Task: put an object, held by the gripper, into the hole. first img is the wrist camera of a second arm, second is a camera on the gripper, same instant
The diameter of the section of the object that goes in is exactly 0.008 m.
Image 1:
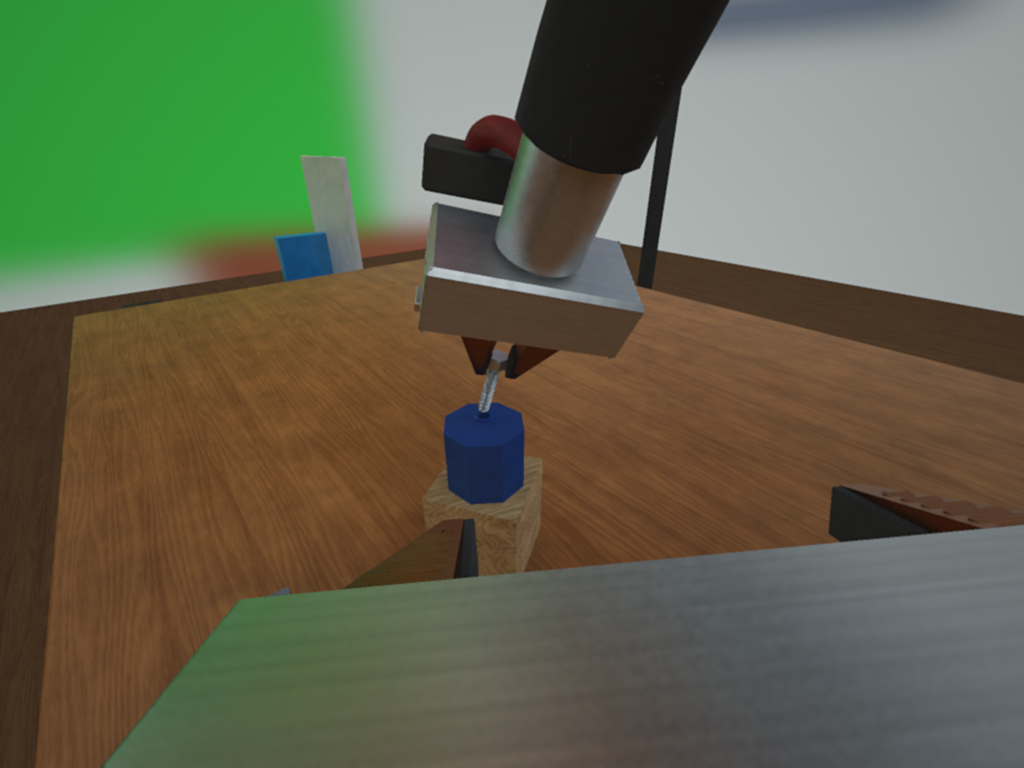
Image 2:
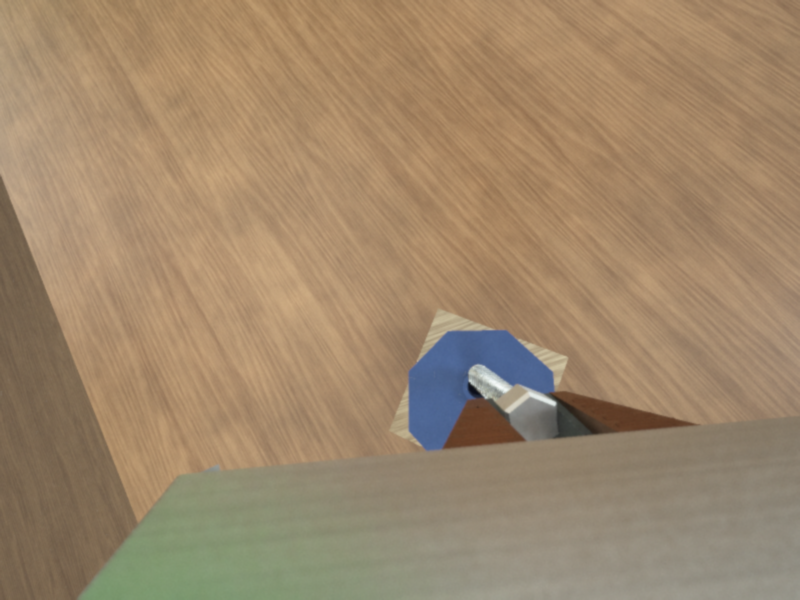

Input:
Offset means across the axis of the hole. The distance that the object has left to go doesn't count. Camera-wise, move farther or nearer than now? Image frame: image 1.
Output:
Nearer

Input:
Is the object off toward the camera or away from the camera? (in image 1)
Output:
away from the camera

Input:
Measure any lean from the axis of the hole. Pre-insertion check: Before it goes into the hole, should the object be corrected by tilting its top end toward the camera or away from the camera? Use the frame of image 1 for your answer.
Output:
Its top end should be tilted 13° away from the camera.

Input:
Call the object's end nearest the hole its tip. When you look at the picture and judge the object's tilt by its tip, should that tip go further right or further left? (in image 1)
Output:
The tip should go further right.

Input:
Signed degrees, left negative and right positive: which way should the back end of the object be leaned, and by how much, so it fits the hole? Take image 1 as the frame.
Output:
-13°

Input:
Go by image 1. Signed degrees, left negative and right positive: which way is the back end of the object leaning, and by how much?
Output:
+13°
